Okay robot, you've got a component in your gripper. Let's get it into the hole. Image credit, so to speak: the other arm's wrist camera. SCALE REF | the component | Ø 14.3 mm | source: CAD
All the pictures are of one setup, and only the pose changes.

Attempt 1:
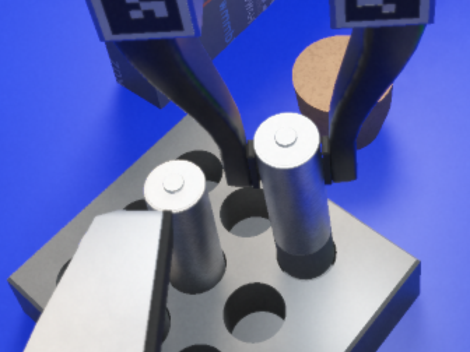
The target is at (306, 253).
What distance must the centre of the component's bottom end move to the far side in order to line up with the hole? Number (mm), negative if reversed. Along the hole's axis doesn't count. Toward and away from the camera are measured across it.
0.4
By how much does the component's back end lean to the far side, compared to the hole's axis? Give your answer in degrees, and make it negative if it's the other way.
-2
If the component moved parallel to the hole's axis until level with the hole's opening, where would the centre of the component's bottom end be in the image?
(306, 254)

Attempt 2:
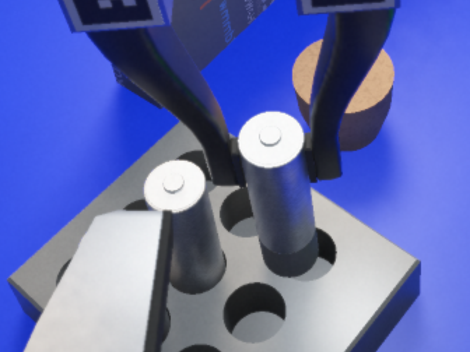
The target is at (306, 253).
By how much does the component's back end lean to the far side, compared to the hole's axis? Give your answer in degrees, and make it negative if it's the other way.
-3
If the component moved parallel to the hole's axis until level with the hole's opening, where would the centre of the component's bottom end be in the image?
(290, 253)

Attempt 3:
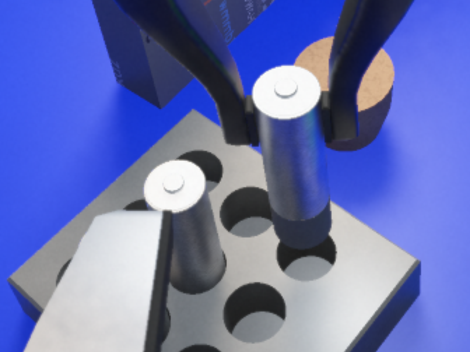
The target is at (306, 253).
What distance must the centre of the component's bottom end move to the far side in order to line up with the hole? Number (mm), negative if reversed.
0.0
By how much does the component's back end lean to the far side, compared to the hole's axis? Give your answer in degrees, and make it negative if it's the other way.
0
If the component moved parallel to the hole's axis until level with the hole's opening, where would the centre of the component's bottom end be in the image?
(306, 253)

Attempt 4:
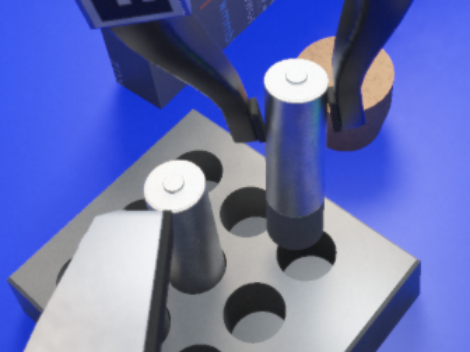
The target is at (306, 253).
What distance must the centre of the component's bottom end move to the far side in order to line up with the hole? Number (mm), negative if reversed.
-3.6
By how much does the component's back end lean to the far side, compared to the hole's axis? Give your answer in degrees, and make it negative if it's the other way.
6
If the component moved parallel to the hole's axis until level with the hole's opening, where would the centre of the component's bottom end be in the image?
(296, 241)

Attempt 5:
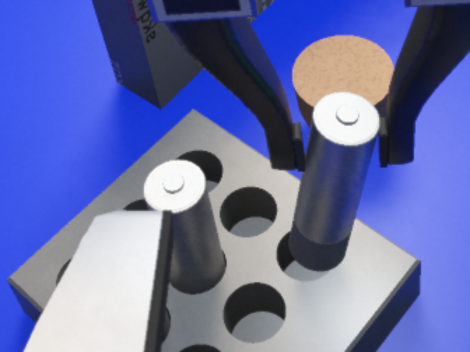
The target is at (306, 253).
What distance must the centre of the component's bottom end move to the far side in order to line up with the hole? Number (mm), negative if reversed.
2.5
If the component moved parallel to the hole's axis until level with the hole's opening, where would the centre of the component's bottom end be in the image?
(319, 260)

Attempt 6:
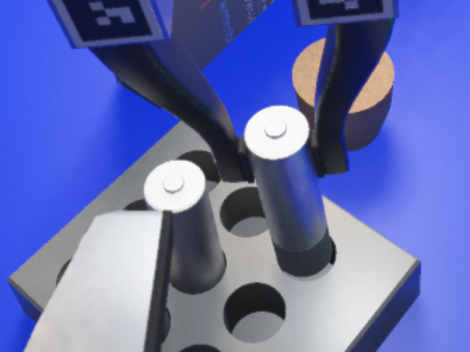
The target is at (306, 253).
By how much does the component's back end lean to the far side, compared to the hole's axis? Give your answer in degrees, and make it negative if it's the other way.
0
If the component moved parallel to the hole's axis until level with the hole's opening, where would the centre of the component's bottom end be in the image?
(304, 253)

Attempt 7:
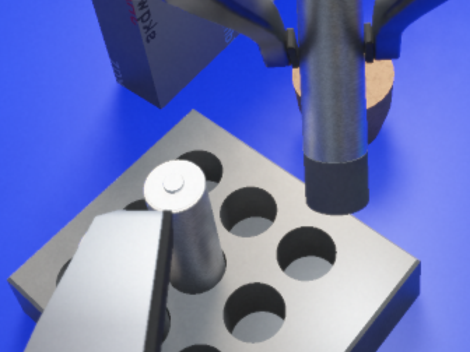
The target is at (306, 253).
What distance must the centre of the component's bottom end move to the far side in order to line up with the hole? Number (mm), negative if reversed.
6.9
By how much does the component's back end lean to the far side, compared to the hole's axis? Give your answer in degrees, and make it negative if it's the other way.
30
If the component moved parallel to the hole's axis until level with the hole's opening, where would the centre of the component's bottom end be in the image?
(343, 274)

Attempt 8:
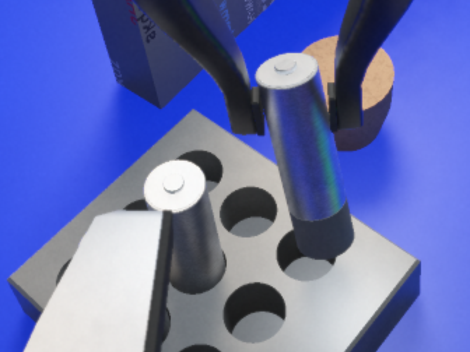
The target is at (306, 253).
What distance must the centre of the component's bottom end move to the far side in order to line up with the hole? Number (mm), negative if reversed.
2.3
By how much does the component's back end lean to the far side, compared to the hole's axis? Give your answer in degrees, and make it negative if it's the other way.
16
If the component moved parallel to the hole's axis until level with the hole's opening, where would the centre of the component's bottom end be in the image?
(327, 259)
